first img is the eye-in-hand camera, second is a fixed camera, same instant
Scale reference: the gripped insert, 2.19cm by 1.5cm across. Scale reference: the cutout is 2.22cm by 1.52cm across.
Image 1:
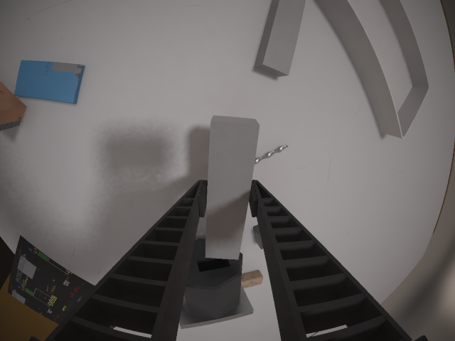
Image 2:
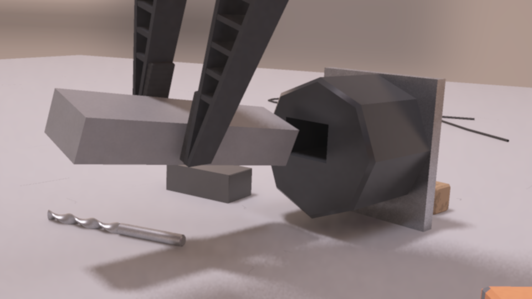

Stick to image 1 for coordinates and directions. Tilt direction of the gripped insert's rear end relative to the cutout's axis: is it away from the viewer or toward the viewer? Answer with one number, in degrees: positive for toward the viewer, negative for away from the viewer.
6
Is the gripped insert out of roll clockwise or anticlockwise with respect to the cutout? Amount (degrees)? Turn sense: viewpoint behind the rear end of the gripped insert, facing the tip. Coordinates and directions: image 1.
Clockwise, 17°
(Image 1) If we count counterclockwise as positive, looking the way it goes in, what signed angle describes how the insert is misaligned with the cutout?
-17°
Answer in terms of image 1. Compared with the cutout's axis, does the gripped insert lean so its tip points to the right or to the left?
Left
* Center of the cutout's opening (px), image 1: [212, 261]
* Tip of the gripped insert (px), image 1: [222, 250]
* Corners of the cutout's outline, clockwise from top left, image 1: [195, 257], [224, 252], [230, 266], [199, 272]
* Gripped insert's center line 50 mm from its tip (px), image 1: [228, 188]
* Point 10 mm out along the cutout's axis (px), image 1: [212, 251]
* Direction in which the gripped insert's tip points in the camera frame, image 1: [-0.08, 0.90, 0.43]
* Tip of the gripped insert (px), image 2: [274, 135]
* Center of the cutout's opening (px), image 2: [305, 139]
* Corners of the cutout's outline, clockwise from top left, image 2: [286, 116], [328, 124], [326, 163], [284, 153]
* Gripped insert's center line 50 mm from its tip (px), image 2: [168, 130]
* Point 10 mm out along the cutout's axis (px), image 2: [288, 142]
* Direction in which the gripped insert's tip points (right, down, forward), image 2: [0.73, 0.02, 0.69]
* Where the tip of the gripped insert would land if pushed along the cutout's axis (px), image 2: [293, 133]
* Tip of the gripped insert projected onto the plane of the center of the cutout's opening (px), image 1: [222, 261]
